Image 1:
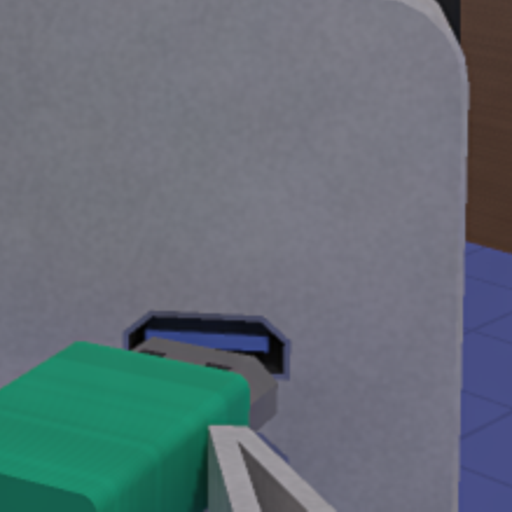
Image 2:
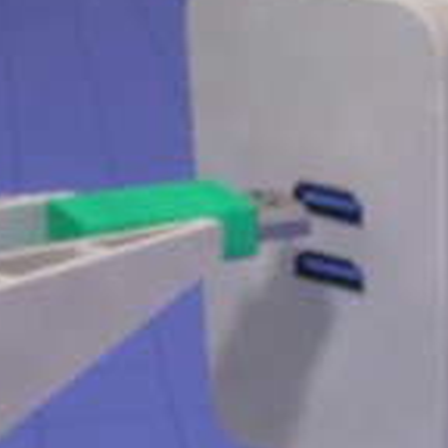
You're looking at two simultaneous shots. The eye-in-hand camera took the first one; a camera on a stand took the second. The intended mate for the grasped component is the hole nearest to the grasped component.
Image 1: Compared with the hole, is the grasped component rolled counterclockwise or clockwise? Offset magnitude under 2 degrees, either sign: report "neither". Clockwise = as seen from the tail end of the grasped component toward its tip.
neither

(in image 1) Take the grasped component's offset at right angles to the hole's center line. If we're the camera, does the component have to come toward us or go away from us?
away from us

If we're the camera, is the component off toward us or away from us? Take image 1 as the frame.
toward us

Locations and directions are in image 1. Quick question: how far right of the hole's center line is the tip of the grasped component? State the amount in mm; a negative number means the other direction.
0.1

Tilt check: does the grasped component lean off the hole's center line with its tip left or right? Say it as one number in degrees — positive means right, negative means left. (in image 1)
22

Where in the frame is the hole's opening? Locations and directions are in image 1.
(206,344)

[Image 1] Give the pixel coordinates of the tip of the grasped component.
(203,371)

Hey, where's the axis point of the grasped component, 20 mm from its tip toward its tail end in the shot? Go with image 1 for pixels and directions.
(98,451)

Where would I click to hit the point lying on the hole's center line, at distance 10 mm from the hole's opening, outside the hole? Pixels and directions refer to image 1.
(201,387)

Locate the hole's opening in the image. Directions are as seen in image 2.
(326,202)

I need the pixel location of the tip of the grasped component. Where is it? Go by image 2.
(290,209)

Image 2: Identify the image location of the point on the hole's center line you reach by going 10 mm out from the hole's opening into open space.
(282,217)

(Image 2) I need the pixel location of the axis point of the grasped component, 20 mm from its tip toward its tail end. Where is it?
(168,225)

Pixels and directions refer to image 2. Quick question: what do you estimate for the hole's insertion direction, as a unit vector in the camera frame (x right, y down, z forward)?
[0.59, -0.34, 0.74]

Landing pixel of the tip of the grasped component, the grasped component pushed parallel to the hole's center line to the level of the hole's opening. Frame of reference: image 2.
(326,197)

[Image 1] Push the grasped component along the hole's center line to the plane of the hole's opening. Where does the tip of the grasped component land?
(207,335)
